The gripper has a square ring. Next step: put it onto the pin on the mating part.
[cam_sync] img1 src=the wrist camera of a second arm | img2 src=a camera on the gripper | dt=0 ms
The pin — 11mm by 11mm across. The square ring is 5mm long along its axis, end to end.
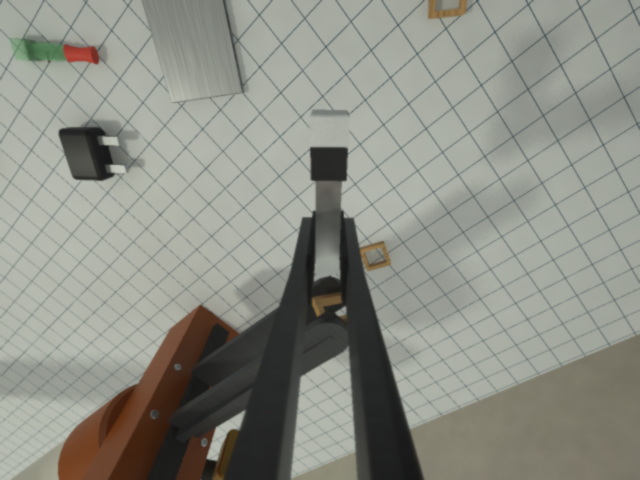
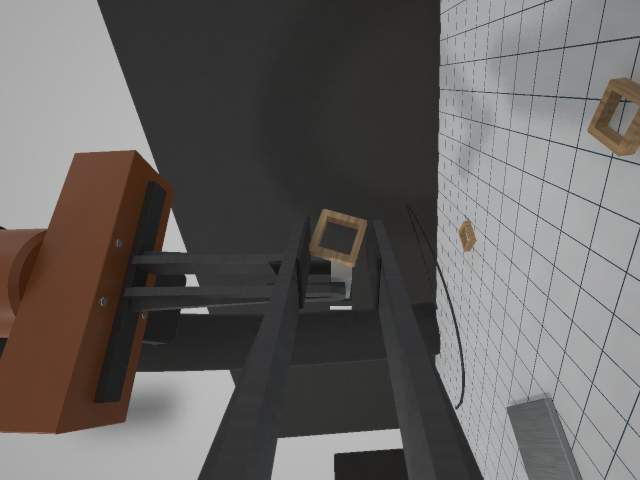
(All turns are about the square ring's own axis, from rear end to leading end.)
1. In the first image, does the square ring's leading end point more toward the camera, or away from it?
Toward
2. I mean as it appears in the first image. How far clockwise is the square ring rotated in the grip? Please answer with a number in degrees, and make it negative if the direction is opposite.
-17.7
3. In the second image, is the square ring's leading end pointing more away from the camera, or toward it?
Away
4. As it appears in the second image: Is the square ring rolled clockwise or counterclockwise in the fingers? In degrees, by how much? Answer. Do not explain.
Clockwise, 17.7°
